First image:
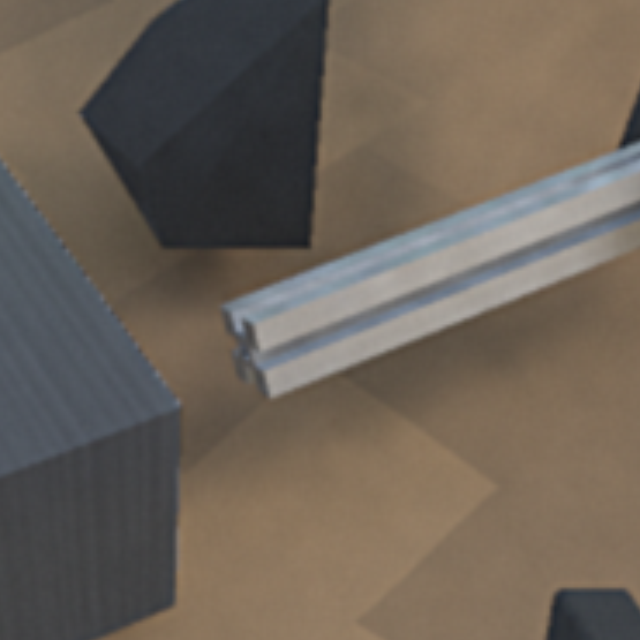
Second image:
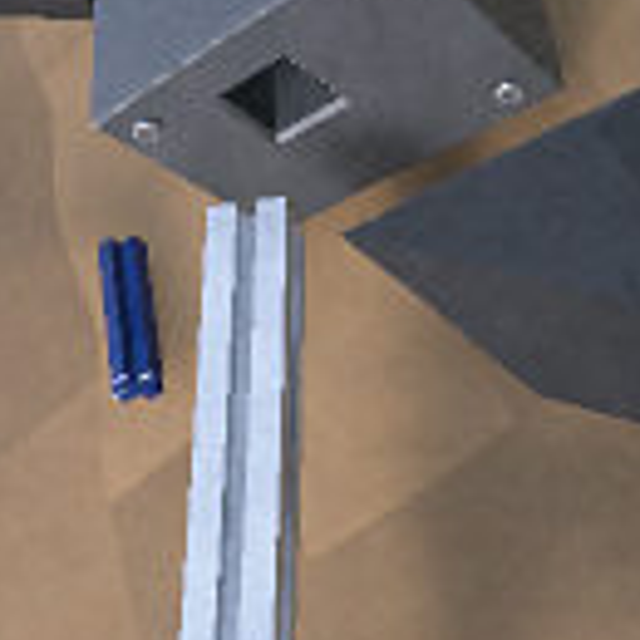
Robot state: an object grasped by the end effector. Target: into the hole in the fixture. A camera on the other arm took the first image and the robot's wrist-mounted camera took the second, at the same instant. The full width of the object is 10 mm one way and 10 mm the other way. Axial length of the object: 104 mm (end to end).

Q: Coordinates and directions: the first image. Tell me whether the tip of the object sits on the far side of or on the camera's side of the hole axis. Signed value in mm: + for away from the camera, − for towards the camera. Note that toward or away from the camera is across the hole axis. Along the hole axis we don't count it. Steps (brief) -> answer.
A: The first image: tip at (244, 351), hole at (100, 372)
The second image: tip at (257, 225), hole at (280, 101)
Let g be the gap along the axis, d the offset away from the first image's camera, and s the offset downward in the first image
s ≈ 3.8 mm
In the first image it looks 18.1 mm out along the axis: 0.96 g - 0.29 d = 18.1
In the second image it looks -4.0 mm across the axis (right is positive): 0.99 d - 0.17 s = -4.0
Solving: g = 17.8 mm, d = -3.4 mm
So: -3.4
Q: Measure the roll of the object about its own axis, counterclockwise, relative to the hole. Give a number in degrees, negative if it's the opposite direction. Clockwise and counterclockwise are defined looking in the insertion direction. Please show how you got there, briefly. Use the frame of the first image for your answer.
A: Across its tip, its midline runs from (236, 315) to (253, 387)
Matched to the hole, that would run from (244, 323) to (244, 378)
So it's rolled about 27° clockwise
So: -27
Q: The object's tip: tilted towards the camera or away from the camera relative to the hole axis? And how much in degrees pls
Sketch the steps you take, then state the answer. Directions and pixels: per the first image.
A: Tip at (244, 351)
50 mm back along its center line: (577, 218)
If it were straight, that would be at (565, 230)
The difference has a component of 15.8 px towards the camera
At about 4.78 px/mm, that's 15.8 / 4.78 = 3.3 mm
Its tail end leans asin(3.3 / 50) = 4° that way, so its tip points away from the camera
So: Away, 4 deg
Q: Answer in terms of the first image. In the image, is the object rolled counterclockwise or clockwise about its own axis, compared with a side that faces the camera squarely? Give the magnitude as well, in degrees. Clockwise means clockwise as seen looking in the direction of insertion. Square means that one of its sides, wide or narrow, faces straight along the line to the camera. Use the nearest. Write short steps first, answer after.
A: Across its tip, its midline runs from (236, 315) to (253, 387)
Square to the camera, that would run from (230, 314) to (259, 388)
So it's rolled about 23° counterclockwise
So: Counterclockwise, 23 deg
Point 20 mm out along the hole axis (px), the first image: (239, 321)
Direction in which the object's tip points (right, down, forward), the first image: [-0.91, 0.38, -0.19]
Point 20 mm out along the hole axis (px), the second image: (289, 223)
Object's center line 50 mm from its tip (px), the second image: (241, 597)
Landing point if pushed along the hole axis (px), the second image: (251, 119)
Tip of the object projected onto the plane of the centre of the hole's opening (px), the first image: (118, 399)
